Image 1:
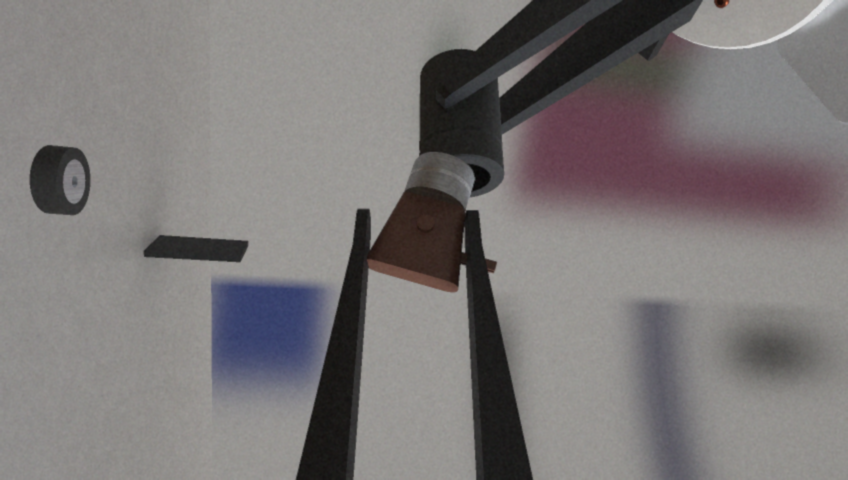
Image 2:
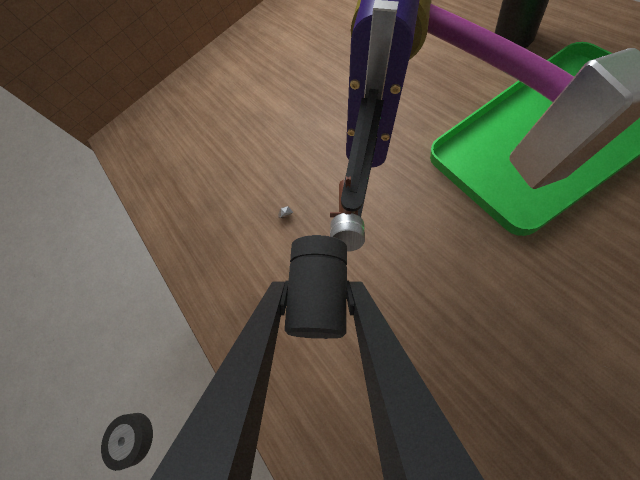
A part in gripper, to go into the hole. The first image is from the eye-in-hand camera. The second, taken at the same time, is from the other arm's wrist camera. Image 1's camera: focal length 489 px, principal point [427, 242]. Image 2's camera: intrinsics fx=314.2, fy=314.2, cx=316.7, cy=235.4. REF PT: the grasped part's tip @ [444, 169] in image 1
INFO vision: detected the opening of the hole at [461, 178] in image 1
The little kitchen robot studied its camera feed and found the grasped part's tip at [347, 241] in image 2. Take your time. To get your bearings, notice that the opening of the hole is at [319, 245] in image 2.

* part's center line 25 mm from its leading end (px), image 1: [414, 263]
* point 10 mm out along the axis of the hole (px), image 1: [462, 212]
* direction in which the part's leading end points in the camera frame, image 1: [0.28, -0.88, 0.37]
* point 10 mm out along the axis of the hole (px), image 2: [320, 223]
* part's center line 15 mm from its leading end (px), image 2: [347, 216]
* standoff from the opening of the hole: 4.4 mm
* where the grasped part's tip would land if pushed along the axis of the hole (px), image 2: [347, 251]
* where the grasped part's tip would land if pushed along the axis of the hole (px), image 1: [444, 154]

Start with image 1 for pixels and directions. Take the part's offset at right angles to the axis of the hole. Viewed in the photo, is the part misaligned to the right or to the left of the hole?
Left

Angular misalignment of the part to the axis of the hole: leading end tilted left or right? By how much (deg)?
right, 16 degrees

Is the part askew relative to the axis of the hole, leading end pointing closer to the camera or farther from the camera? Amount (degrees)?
farther, 1 degree

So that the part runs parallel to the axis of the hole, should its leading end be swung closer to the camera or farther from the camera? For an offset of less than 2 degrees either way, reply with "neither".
neither

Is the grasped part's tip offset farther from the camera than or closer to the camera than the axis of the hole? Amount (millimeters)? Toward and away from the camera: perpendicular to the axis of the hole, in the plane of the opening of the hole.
closer, 12.0 mm

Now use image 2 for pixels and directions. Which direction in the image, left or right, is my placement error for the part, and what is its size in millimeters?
Right, 11.7 mm
